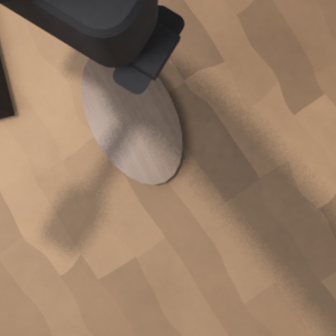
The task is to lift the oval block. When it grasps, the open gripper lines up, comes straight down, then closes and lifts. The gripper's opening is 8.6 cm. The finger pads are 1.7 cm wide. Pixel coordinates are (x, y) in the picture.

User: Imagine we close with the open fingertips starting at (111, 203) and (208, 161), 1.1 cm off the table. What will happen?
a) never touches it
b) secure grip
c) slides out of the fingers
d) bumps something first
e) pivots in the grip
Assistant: c
